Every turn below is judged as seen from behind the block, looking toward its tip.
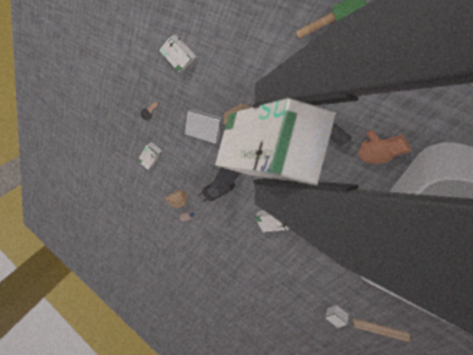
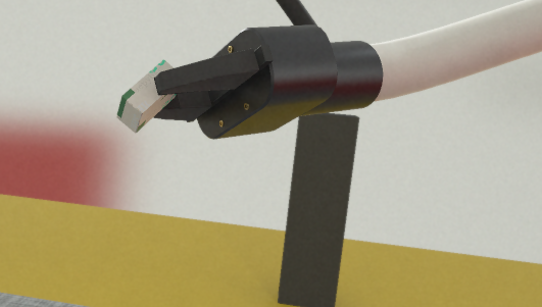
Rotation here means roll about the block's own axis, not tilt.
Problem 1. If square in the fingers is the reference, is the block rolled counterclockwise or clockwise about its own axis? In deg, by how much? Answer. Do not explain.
clockwise, 15 degrees
